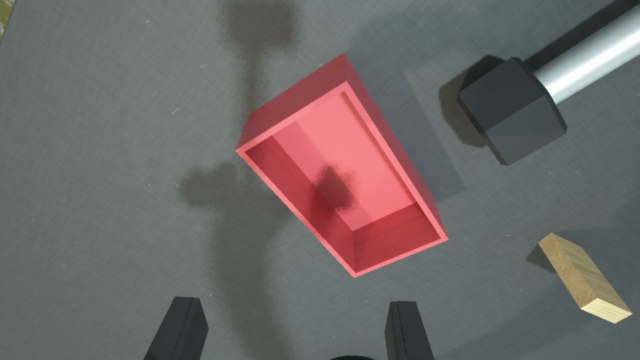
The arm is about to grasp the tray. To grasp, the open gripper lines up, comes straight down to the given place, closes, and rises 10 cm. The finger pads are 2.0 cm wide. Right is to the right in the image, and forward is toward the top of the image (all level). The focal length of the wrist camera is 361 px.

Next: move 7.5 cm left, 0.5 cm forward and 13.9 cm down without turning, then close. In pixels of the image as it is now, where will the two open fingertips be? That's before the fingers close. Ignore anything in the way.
(150, 127) and (250, 128)

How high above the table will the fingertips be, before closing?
2.5 cm

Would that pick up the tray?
No
